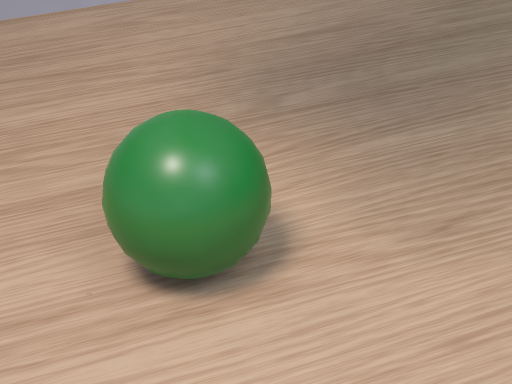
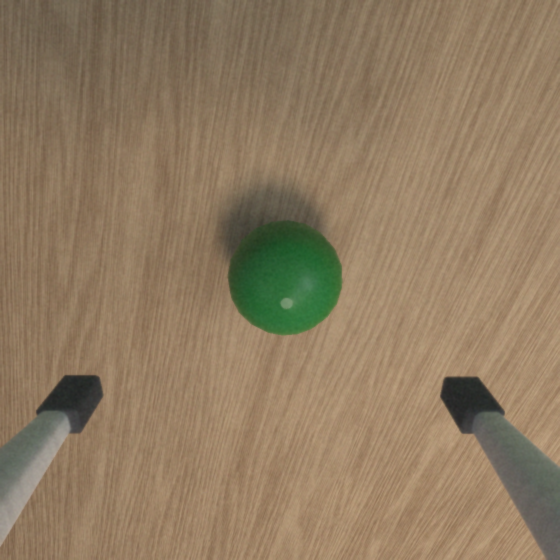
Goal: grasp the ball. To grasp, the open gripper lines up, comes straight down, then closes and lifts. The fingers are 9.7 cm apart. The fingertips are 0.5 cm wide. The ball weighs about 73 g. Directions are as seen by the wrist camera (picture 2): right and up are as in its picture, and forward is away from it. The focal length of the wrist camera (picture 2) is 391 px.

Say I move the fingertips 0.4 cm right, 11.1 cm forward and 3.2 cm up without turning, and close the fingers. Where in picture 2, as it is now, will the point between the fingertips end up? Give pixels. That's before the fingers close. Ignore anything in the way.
[282, 277]

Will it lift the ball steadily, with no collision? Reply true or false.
true
